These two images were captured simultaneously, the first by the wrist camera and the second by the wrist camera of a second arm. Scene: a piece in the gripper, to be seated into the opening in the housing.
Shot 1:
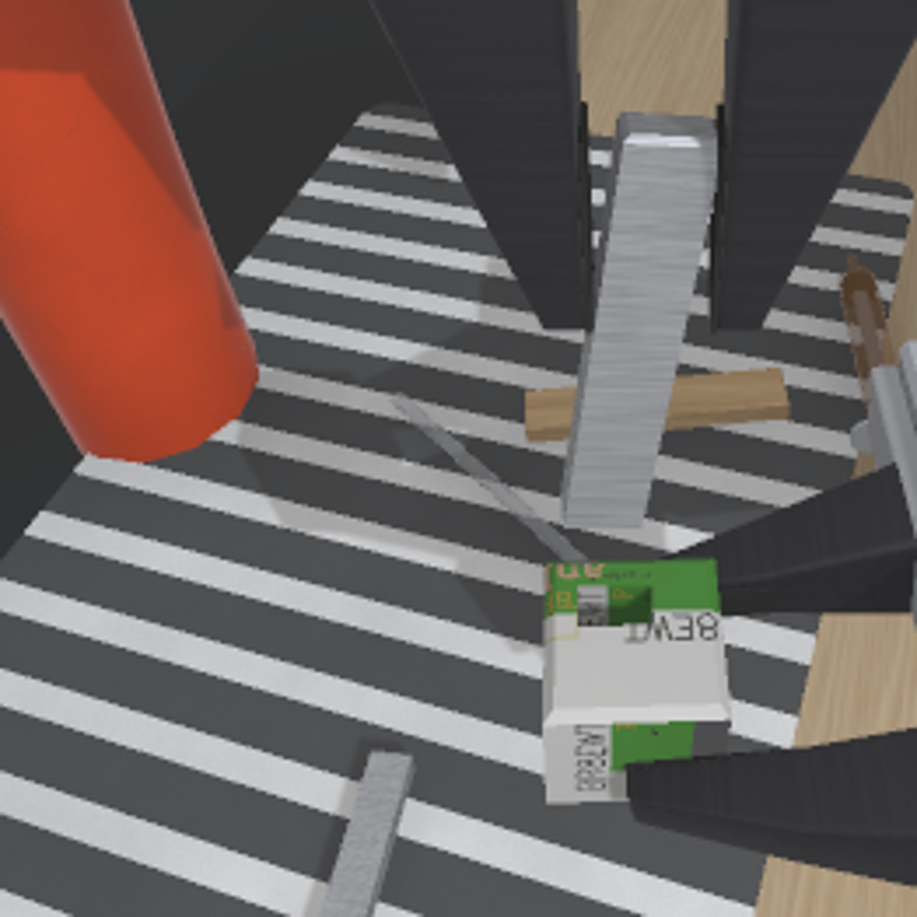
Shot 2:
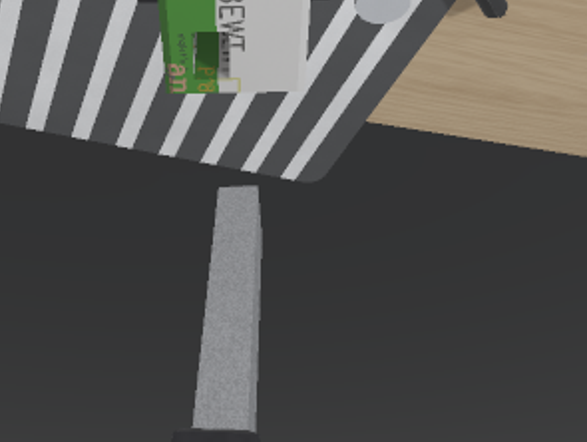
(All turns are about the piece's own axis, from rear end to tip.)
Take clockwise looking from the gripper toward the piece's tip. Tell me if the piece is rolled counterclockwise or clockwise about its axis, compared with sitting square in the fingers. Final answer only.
Counterclockwise
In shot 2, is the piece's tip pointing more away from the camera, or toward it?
Away
